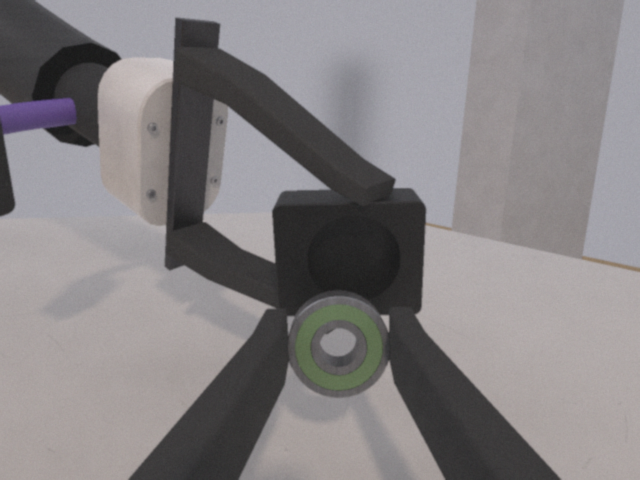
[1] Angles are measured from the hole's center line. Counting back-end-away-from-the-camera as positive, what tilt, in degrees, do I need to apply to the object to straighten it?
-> 15 degrees
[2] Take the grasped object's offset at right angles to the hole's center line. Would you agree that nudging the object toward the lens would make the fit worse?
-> No
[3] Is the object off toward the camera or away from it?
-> away
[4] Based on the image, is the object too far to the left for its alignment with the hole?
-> Yes
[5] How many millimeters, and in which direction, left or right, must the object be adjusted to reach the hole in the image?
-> 7.5 mm, right
